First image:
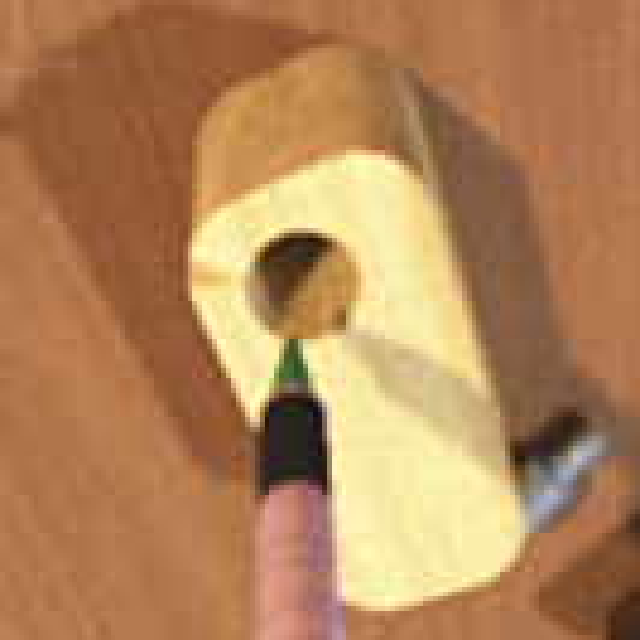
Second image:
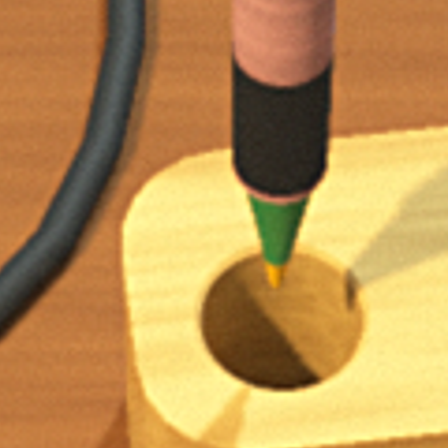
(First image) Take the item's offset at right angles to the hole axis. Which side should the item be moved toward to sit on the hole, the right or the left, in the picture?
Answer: right
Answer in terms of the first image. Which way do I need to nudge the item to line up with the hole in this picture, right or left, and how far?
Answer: Right, 1.8 mm
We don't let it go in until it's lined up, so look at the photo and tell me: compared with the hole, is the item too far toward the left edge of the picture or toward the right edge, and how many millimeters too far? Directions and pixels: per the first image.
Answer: Toward the left edge, 1.8 mm
